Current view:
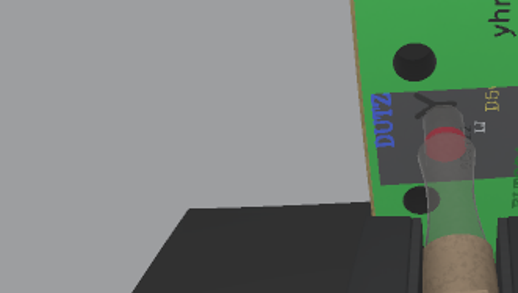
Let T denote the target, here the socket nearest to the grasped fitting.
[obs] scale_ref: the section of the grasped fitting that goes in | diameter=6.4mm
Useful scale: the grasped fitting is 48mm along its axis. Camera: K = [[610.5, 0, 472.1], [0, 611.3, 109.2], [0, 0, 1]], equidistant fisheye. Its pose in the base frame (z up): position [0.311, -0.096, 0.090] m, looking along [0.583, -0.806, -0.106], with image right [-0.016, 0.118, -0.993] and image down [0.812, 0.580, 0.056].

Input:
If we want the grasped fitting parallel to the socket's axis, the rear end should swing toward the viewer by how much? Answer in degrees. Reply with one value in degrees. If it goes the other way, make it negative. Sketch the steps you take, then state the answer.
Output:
Tip at (443, 119)
30 mm back along its center line: (459, 277)
If it were straight, that would be at (463, 252)
The difference has a component of 26.3 px away from the viewer
At about 5.46 px/mm, that's 26.3 / 5.46 = 4.8 mm
Its rear end leans asin(4.8 / 30) = 9° that way, so its tip points toward the viewer
Answer: 9
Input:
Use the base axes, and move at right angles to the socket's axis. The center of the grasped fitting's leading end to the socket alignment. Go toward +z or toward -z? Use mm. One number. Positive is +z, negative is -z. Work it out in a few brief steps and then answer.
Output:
Move to the right ≈ -3.6 mm, along [-0.07, 0.00, -1.00]
Move away from the viewer ≈ -6.6 mm, along [1.00, 0.06, -0.07]
z: -3.6 × -1.0 + -6.6 × -0.07 = 4.1 mm
Answer: 4.1
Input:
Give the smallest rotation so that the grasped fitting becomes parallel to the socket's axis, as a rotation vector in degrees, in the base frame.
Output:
[-1, 0, 9]
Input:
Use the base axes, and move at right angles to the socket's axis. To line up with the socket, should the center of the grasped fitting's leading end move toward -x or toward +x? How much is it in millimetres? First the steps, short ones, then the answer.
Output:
Move to the right ≈ -3.6 mm, along [-0.07, 0.00, -1.00]
Move away from the viewer ≈ -6.6 mm, along [1.00, 0.06, -0.07]
x: -3.6 × -0.07 + -6.6 × 1.0 = -6.3 mm
Answer: -x, 6.3 mm
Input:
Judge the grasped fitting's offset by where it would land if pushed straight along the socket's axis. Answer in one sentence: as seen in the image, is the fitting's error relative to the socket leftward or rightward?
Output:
Its error is rightward.
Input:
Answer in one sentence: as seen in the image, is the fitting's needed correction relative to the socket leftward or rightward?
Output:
Its needed correction is leftward.
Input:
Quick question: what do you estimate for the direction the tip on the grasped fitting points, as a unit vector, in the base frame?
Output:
[-0.10, -1.00, -0.02]
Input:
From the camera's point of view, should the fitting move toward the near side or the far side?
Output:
Toward the near side.
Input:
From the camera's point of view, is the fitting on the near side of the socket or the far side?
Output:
The far side.
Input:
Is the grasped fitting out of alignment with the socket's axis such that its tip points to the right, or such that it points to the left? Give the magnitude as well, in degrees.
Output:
Right, 2°
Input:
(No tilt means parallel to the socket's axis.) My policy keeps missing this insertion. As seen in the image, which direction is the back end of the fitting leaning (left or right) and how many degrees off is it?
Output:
Left, 2 degrees
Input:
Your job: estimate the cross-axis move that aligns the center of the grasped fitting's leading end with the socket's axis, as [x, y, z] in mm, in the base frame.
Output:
[-6.3, -0.4, 4.0]
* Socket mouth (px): (414, 62)
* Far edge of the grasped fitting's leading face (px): (444, 133)
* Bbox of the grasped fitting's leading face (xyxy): [423, 104, 462, 133]
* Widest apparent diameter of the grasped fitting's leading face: 40 px
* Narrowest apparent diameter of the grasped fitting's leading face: 29 px
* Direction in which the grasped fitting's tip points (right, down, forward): [-0.10, -0.66, 0.75]
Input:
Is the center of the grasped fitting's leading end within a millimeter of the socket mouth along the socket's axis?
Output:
No
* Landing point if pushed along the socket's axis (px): (439, 94)
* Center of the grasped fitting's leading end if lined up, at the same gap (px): (416, 86)
